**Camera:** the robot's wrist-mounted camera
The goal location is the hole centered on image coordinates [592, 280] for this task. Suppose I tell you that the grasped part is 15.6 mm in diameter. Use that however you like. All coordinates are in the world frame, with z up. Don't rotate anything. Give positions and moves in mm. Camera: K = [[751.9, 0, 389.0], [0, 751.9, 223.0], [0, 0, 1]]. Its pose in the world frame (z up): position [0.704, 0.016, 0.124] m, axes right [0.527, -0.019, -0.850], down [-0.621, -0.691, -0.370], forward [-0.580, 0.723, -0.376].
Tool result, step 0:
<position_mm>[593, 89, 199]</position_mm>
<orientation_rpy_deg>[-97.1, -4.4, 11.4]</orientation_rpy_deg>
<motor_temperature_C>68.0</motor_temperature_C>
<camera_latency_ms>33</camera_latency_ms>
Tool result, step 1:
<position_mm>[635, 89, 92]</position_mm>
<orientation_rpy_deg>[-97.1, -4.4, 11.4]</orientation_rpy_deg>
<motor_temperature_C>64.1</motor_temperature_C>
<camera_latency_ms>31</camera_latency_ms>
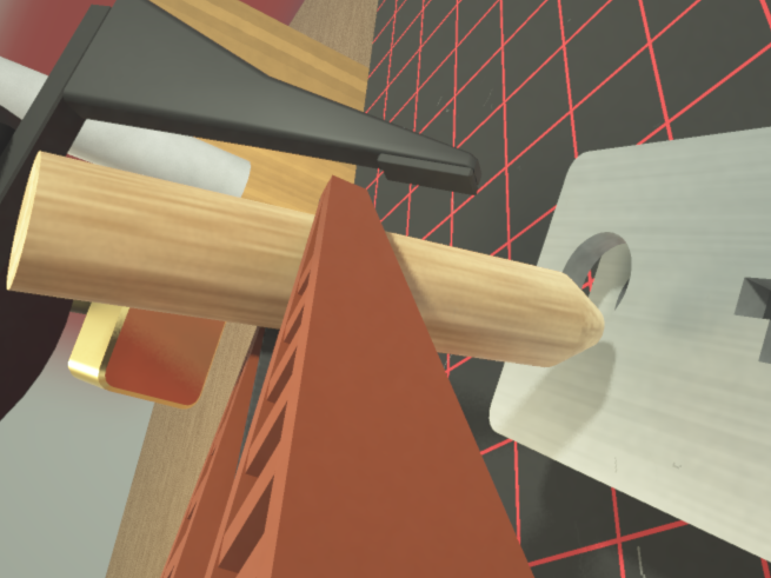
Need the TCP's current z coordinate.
92 mm

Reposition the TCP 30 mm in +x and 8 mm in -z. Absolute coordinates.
[665, 89, 84]
